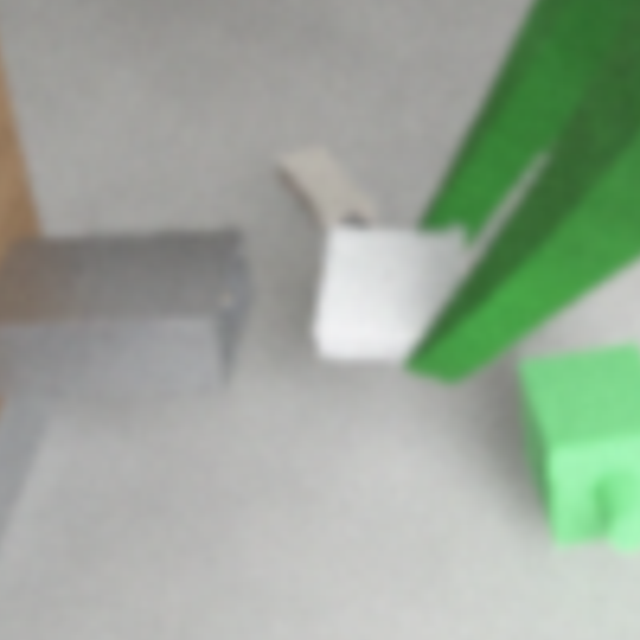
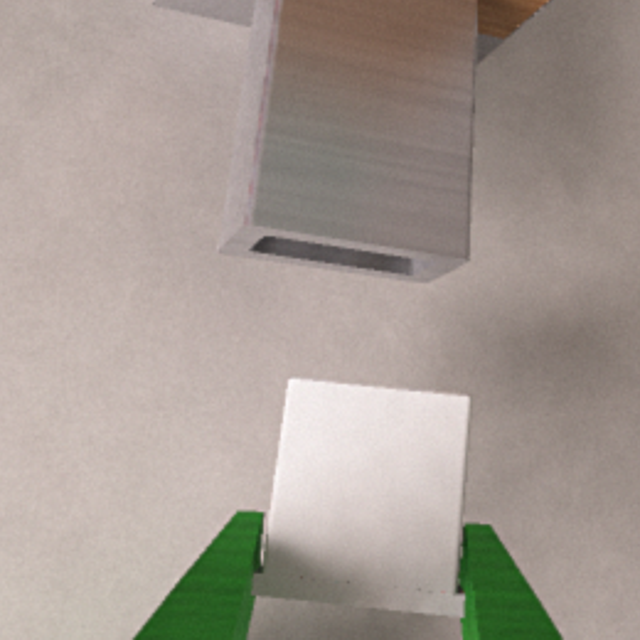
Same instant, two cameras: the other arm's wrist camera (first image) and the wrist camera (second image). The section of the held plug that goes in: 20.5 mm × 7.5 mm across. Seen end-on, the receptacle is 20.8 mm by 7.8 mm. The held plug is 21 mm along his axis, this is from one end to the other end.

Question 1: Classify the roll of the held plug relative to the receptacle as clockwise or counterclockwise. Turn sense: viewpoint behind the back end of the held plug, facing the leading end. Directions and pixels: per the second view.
counterclockwise
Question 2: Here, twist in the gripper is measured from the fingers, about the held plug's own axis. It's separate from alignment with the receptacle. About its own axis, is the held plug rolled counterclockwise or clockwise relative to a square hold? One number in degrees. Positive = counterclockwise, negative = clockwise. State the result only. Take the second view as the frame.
3
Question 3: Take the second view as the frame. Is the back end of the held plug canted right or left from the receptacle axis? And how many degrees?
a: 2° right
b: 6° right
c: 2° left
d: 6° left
c
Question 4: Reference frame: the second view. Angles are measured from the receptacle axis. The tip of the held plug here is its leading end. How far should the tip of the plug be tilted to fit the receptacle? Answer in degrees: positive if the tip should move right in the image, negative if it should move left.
-2°
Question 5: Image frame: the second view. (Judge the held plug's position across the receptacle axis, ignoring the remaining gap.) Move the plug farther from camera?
No
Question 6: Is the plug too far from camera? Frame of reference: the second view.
Yes
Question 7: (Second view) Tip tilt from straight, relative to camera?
6° toward the camera.
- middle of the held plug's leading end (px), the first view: (324, 290)
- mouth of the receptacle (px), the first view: (233, 307)
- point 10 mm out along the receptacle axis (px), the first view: (296, 305)
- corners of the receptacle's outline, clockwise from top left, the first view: (241, 251), (248, 292), (226, 367), (217, 324)
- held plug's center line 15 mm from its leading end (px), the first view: (418, 296)
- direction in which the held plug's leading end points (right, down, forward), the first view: [-1.00, -0.06, 0.02]
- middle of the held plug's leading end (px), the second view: (381, 386)
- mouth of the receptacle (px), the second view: (342, 256)
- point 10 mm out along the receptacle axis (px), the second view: (334, 346)
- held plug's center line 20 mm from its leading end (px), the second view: (359, 587)
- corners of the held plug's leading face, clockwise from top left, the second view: (288, 375), (472, 394), (469, 396), (295, 379)
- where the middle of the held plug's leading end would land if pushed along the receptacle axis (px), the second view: (389, 267)
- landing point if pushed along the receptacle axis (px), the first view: (242, 293)
